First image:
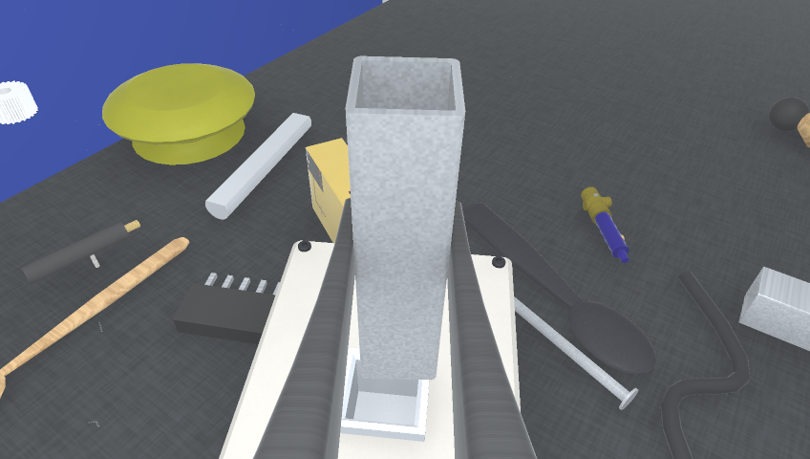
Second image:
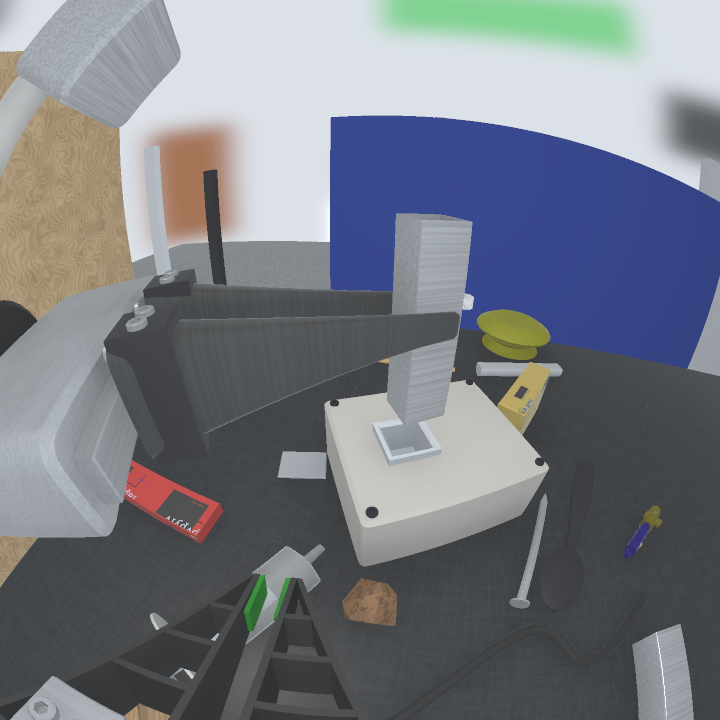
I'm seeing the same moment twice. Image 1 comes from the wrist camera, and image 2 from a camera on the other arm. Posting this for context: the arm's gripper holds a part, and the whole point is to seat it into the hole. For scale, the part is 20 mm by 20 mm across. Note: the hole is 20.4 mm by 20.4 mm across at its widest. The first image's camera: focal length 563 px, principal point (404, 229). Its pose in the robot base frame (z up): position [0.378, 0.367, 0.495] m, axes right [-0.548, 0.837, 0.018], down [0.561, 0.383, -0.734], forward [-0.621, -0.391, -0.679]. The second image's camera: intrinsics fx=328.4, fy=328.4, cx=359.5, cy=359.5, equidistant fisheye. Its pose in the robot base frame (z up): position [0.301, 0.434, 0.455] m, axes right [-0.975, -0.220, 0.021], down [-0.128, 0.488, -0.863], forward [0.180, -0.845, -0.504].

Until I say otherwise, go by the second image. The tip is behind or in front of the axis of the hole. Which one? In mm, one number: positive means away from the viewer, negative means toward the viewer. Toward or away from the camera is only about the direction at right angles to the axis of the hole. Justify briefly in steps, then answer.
The second image: tip at (414, 406), hole at (406, 435)
The first image: tip at (399, 347), hole at (383, 388)
Let g be the gap along the axis, d the offset away from the second image's camera, and s the offset to the right in the second image
s ≈ 1.9 mm
In the second image it looks 13.5 mm out along the axis: 0.73 g + 0.68 d - 0.01 s = 13.5
In the first image it looks 4.4 mm across the axis (right is positive): -0.82 d + 0.58 s = 4.4
Solving: g = 22.3 mm, d = -4.0 mm
So: -4.0

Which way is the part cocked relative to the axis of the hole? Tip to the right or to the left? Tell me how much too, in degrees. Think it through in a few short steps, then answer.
Tip at (414, 406)
50 mm back along its center line: (427, 299)
If it were straight, that would be at (428, 299)
The difference has a component of 1.7 px to the left
At about 2.68 px/mm, that's 1.7 / 2.68 = 0.6 mm
Its top leans asin(0.6 / 50) = 1° that way, so its tip points to the right
So: Right, 1 deg

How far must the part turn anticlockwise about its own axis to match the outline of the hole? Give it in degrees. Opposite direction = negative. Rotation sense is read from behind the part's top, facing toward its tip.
-5

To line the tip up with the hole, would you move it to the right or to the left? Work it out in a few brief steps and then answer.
Tip at (414, 406), hole at (406, 435)
Gap along the axis ≈ 22.1 mm
Pushed straight in, it lands at (409, 442)
Its miss has a component of 3.9 px to the right
Scale that way ≈ 2.03 px/mm
Offset = 3.9 / 2.03 = 1.9 mm
So: Left

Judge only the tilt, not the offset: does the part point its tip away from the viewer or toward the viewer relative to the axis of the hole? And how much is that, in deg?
Away, 1 deg
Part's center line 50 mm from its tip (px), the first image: (402, 212)
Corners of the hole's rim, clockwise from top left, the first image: (356, 357), (419, 363), (414, 423), (344, 416)
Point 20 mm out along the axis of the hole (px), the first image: (383, 349)
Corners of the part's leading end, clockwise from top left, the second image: (385, 398), (423, 389), (445, 414), (404, 426)
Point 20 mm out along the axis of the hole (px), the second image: (410, 404)
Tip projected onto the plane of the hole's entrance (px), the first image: (398, 390)

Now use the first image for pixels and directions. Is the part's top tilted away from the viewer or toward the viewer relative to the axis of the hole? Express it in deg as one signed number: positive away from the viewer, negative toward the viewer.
-1
